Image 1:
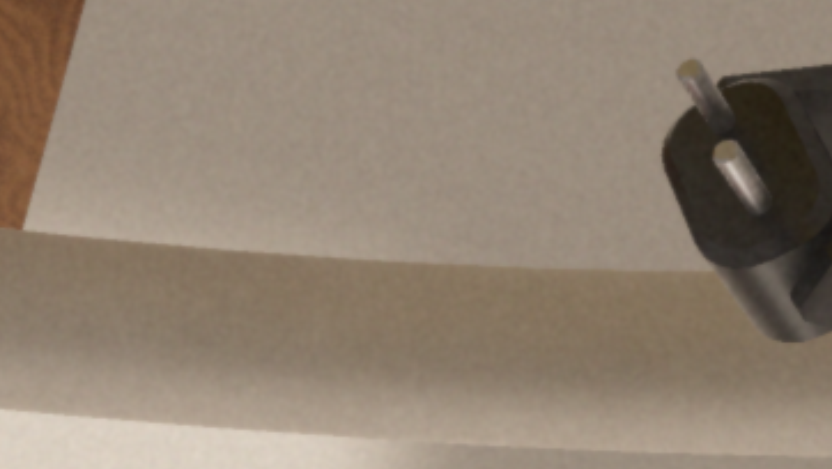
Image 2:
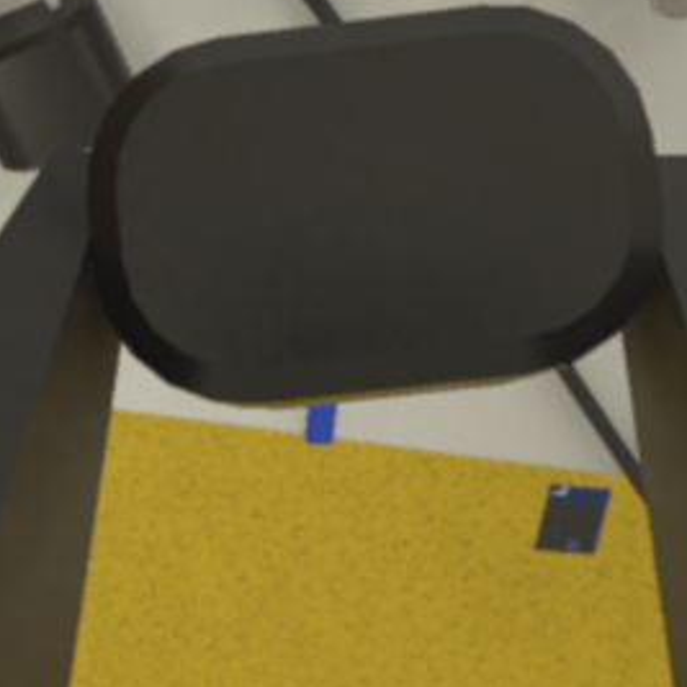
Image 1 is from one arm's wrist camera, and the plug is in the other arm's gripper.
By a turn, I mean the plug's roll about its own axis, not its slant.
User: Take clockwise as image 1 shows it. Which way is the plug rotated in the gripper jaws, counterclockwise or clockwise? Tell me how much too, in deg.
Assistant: Clockwise, 7°
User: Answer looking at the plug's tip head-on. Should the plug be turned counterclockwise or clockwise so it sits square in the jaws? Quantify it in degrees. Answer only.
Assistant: Counterclockwise, 7°
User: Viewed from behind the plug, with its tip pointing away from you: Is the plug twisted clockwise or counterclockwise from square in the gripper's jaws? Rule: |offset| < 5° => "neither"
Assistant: Counterclockwise
